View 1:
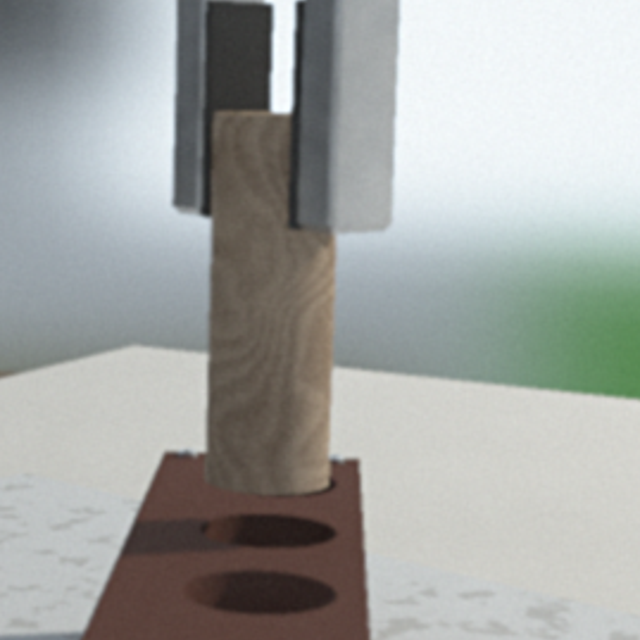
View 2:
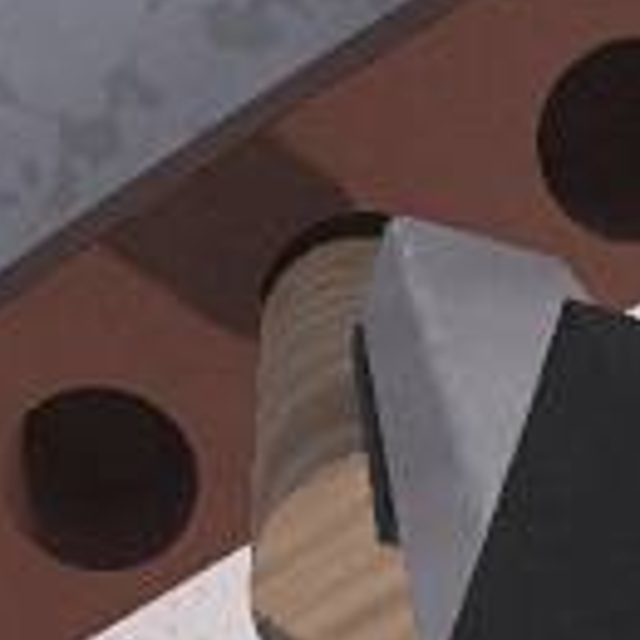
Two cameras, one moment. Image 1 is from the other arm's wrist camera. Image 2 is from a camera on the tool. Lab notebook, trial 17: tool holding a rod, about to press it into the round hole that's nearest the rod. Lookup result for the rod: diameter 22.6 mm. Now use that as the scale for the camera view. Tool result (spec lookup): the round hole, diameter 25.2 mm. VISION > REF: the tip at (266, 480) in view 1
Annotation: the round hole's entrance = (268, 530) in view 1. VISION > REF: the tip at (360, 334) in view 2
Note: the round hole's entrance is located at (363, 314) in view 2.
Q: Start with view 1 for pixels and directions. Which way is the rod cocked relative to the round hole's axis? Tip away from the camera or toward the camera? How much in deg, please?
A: toward, 0.2 degrees
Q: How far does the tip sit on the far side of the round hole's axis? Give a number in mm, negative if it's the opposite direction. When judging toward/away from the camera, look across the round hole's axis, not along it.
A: -1
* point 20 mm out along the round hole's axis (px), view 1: (271, 423)
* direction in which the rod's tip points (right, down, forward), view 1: [-0.02, 0.99, 0.13]
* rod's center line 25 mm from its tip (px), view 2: (373, 404)
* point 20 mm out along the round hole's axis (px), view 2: (372, 363)
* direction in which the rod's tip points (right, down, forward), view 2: [-0.01, -0.35, 0.94]
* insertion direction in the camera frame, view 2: [0.00, -0.35, 0.94]
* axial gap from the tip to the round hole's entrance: 10 mm
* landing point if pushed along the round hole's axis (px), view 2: (356, 313)
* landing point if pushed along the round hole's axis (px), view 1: (264, 531)
